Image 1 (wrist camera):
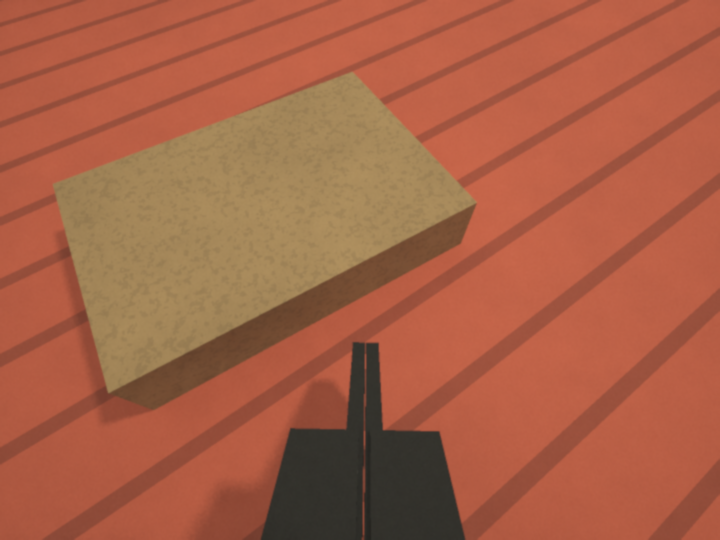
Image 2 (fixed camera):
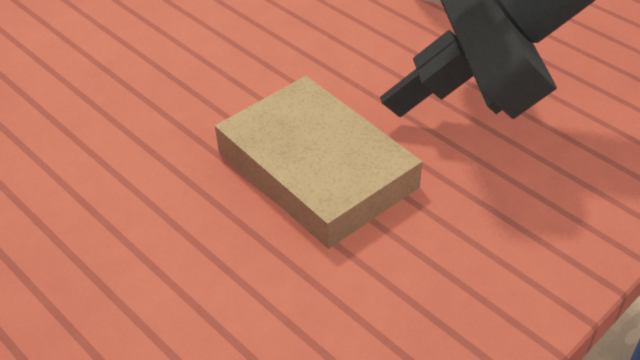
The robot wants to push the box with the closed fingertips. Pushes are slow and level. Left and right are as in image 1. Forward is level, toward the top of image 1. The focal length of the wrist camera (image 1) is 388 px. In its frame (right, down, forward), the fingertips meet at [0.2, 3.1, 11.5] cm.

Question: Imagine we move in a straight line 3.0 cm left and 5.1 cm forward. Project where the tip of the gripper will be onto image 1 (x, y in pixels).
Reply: [282, 233]

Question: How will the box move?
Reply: It slides along with almost no turn.

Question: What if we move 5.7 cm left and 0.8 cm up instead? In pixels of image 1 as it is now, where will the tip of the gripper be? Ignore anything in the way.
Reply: [160, 367]

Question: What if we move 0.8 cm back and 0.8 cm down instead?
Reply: [364, 409]

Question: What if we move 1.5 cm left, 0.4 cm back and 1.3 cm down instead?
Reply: [317, 395]

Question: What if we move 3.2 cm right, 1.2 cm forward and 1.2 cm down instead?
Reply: [459, 346]
